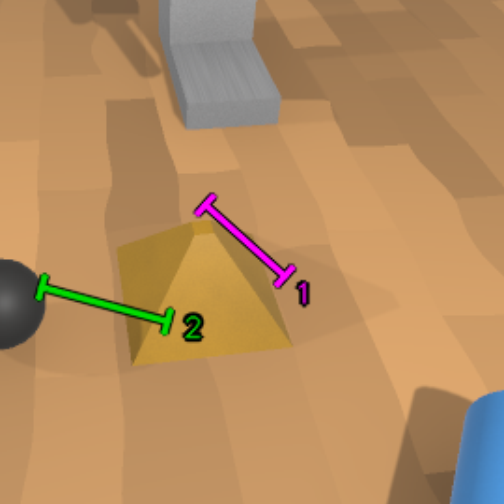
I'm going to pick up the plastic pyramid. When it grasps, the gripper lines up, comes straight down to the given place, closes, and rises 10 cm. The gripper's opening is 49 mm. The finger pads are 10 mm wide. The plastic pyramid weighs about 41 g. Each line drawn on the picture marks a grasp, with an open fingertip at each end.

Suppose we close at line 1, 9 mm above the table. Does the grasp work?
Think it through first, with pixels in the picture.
Open fingertips: (205, 204) and (284, 276)
Way in: clear.
The fingers overlap it by 7 mm from their tips.
They meet a corner or a slope.
That's too steep for friction to hold.
Answer: No.
